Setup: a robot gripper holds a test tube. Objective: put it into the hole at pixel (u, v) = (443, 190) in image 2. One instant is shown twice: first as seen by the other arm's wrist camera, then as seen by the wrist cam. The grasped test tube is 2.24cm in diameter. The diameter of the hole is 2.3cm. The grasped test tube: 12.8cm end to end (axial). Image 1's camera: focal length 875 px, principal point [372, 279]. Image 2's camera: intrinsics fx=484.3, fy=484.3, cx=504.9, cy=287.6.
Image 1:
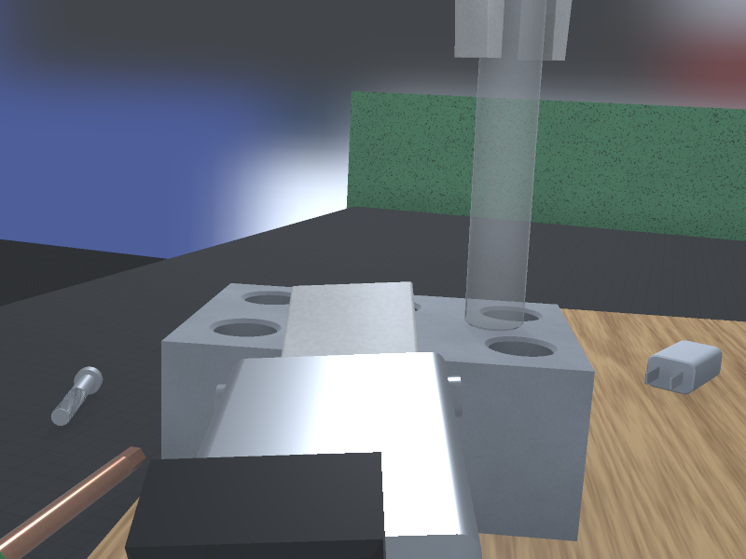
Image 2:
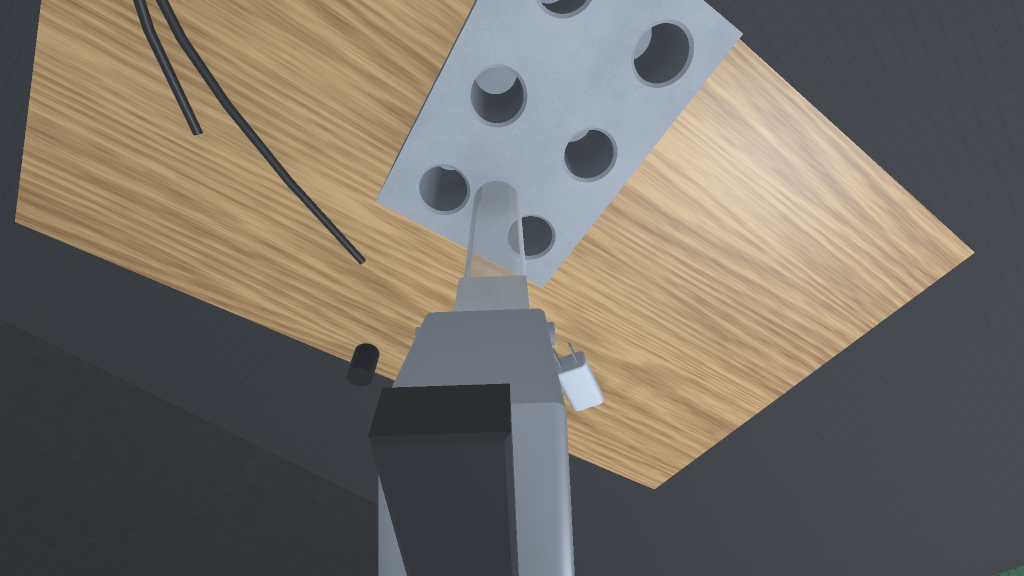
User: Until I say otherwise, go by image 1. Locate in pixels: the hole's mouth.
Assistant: [521, 346]

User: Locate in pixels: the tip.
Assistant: [493, 323]

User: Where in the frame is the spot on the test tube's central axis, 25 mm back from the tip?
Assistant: [497, 259]

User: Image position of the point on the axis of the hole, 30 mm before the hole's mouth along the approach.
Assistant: [528, 263]

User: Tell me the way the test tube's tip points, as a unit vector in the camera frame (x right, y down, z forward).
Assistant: [-0.03, 0.97, 0.24]

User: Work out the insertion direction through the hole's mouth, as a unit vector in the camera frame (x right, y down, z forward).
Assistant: [-0.05, 0.98, 0.20]

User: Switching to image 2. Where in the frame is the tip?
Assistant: [496, 202]

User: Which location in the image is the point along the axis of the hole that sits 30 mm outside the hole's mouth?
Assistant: [437, 218]

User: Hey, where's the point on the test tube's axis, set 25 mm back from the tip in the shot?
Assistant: [496, 224]

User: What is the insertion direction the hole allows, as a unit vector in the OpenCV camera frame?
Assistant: [-0.03, -0.56, 0.83]

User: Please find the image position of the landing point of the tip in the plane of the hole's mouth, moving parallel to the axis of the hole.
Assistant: [496, 201]

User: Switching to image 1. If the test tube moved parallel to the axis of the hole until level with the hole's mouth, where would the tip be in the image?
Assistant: [493, 327]

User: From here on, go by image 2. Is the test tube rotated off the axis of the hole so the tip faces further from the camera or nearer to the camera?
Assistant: Further

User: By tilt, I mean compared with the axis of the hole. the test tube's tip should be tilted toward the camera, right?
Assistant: yes

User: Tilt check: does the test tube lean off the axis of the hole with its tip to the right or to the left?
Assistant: Right

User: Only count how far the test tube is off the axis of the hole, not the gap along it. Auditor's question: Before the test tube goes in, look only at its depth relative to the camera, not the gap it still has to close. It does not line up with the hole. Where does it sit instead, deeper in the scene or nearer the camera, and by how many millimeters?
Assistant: Deeper in the scene, 2.9 mm

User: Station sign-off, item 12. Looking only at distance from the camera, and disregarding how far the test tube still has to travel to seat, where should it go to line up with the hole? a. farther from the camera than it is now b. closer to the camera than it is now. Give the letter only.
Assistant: b
